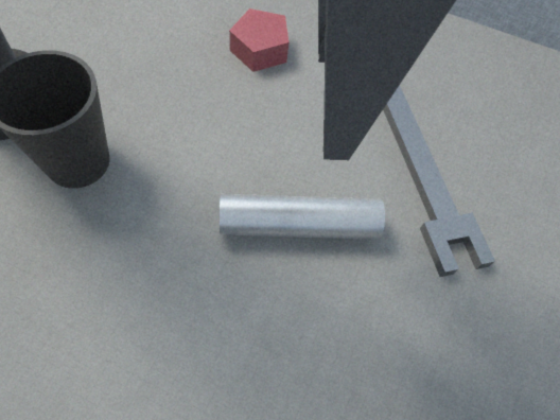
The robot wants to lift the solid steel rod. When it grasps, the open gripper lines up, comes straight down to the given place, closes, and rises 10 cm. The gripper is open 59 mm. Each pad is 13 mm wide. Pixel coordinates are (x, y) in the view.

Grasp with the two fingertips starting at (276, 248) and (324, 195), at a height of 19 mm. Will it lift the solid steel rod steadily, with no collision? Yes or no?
No
